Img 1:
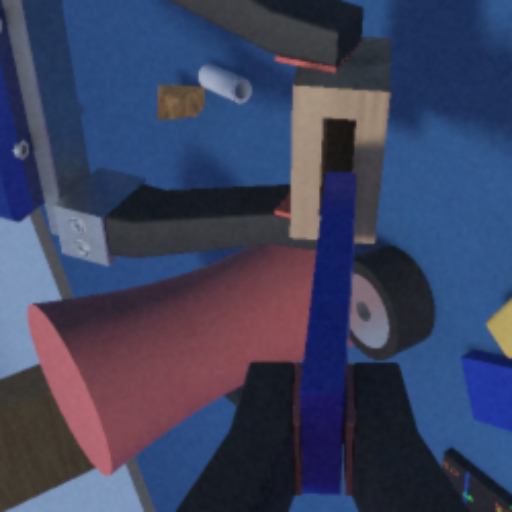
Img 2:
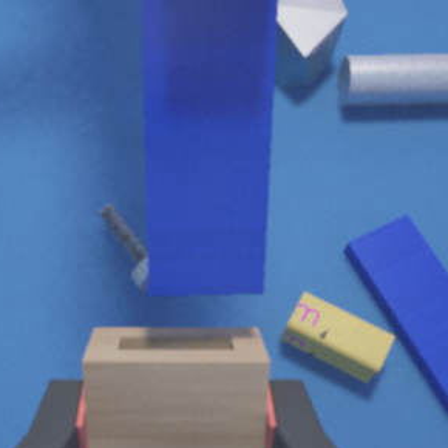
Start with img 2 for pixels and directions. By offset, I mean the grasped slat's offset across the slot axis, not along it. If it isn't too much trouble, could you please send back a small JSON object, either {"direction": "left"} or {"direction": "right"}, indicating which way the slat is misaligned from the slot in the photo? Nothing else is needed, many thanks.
{"direction": "right"}

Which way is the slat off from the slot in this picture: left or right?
right

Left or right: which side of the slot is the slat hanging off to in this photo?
right

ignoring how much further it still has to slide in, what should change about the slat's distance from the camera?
make it closer

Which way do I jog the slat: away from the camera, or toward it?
toward
